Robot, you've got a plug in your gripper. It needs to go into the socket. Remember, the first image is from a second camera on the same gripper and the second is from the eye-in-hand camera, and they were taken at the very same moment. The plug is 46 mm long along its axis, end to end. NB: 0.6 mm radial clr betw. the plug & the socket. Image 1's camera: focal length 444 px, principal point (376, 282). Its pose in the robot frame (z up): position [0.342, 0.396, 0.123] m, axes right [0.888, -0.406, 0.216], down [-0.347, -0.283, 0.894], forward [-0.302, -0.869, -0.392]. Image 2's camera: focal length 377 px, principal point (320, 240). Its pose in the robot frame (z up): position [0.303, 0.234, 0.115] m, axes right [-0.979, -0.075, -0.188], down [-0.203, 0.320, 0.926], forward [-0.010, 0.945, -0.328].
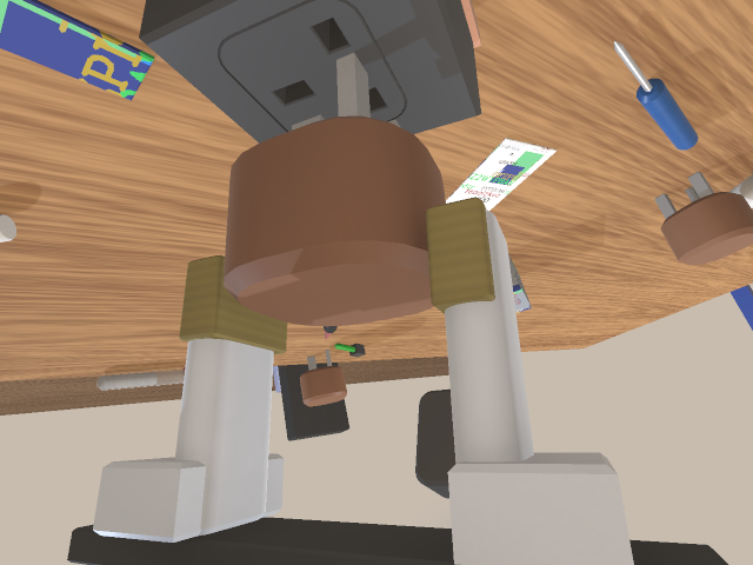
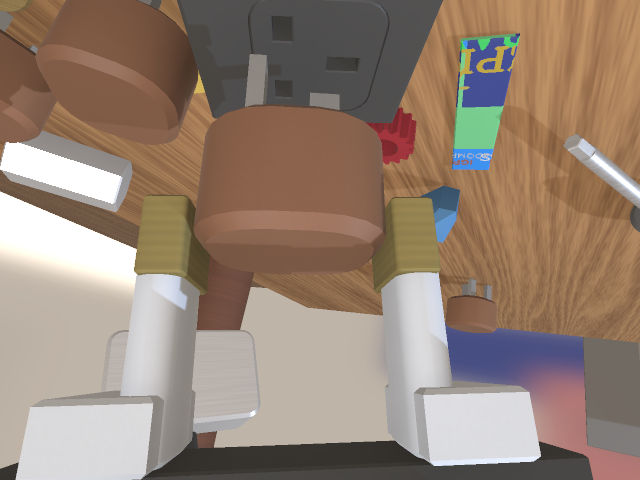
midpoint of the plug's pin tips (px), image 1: (337, 113)
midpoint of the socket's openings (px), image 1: (319, 84)
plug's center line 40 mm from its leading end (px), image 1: (343, 271)
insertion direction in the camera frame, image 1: [-0.02, -0.95, 0.32]
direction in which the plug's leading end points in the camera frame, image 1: [-0.06, -0.94, 0.33]
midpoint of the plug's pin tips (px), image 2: (297, 95)
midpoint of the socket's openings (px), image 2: (316, 64)
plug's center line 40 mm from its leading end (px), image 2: (291, 231)
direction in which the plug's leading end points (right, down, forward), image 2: [0.01, -0.95, 0.32]
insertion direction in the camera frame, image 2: [-0.02, -0.95, 0.32]
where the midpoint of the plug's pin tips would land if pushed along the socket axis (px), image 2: (297, 64)
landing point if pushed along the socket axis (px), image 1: (338, 76)
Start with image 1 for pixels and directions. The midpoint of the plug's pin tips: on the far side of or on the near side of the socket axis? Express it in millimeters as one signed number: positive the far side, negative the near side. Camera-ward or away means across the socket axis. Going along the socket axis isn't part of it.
-3.0
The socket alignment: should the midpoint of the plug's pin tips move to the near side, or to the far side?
far side
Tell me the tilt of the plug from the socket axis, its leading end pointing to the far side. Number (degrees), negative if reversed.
+1
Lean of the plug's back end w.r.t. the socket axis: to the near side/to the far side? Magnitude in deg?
near side, 1°
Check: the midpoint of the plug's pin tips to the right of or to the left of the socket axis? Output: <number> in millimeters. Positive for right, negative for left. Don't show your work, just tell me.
+4.5
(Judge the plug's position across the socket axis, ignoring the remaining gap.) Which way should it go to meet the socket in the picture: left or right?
Left
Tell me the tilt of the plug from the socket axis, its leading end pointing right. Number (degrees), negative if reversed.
-2
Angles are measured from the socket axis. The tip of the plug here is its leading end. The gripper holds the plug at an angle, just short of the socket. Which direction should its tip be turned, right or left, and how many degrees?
Right, 2 degrees
